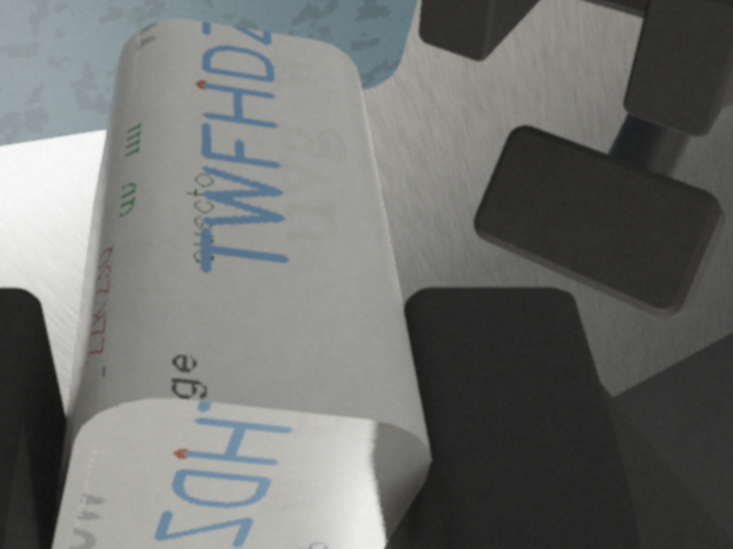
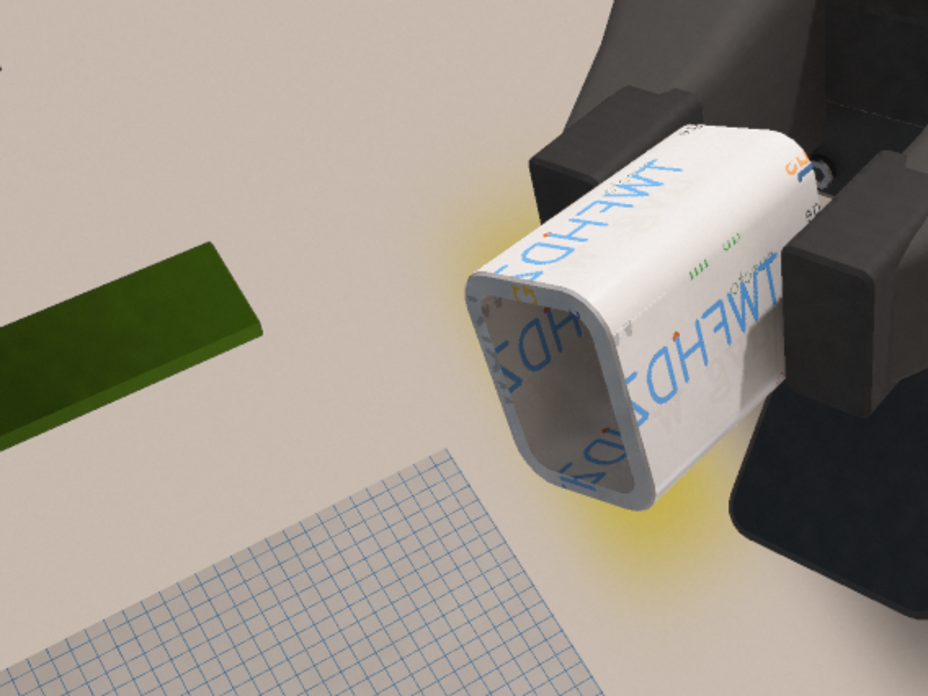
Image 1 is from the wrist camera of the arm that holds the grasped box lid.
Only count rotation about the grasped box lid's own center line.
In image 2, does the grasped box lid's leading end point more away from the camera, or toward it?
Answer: toward
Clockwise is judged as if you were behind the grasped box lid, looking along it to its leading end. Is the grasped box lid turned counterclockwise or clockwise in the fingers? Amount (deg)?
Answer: clockwise, 12 deg
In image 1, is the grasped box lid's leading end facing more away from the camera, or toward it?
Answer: away
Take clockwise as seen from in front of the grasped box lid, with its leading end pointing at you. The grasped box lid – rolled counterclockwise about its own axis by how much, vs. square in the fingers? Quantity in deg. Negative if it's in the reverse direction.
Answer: 12
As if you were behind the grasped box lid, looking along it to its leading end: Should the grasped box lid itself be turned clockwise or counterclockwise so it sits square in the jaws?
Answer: counterclockwise
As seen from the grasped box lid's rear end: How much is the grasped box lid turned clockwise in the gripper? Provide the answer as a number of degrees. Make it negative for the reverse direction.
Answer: 12
